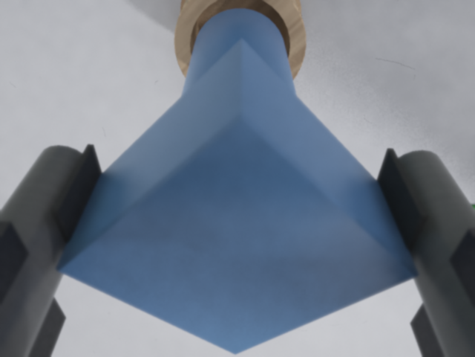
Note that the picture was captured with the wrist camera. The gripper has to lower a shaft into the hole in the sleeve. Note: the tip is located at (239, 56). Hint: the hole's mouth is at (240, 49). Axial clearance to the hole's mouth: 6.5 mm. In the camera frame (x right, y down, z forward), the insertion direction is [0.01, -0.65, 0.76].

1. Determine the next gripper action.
It's lined up and straight, so push it straight in.
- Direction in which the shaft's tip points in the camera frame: [0.01, -0.65, 0.76]
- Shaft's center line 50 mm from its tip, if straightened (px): (237, 138)
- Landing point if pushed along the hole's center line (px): (239, 49)
